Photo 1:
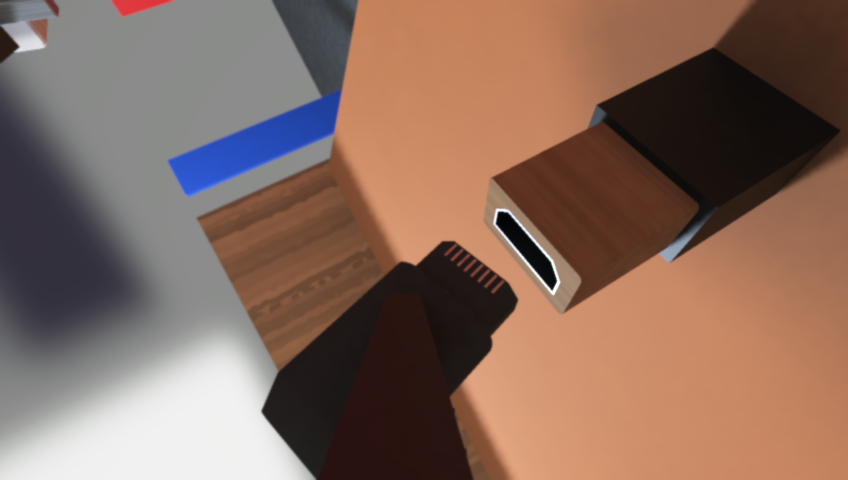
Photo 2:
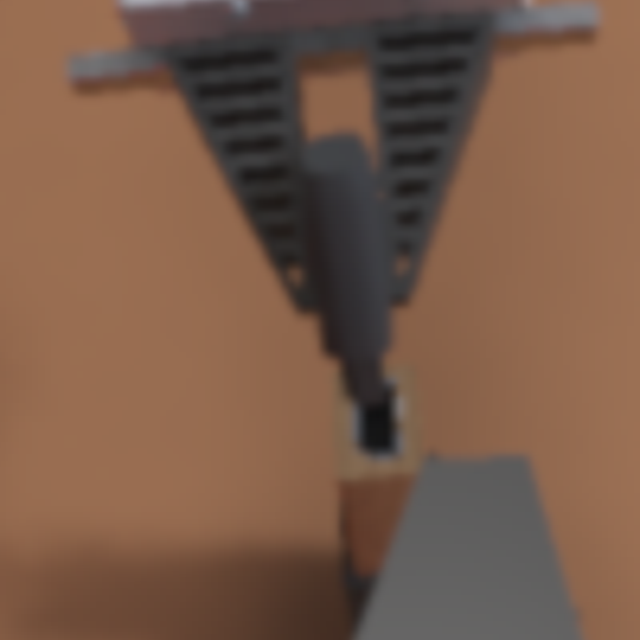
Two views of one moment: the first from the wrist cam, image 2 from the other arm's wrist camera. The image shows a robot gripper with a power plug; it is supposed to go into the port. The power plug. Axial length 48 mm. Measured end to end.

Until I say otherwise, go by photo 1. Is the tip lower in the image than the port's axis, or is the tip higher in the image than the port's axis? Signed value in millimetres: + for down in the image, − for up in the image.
0
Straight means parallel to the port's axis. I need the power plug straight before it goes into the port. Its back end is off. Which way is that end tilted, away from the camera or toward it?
Toward the camera.
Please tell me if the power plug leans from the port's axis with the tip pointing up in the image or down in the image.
Up
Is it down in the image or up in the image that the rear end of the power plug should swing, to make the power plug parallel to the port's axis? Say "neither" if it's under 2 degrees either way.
Up
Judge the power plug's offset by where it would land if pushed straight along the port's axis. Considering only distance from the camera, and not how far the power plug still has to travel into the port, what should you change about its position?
Move it farther from the camera
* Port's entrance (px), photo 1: [525, 246]
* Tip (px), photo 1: [479, 270]
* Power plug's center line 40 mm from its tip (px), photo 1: [332, 418]
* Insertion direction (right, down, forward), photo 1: [0.85, -0.45, 0.26]
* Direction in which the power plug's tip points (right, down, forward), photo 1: [0.69, -0.62, 0.38]
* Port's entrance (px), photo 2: [376, 419]
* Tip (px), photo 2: [364, 378]
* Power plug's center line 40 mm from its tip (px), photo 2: [338, 189]
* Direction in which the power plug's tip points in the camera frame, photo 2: [0.06, 0.88, 0.47]
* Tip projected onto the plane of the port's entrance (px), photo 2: [371, 420]
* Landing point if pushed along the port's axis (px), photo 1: [526, 243]
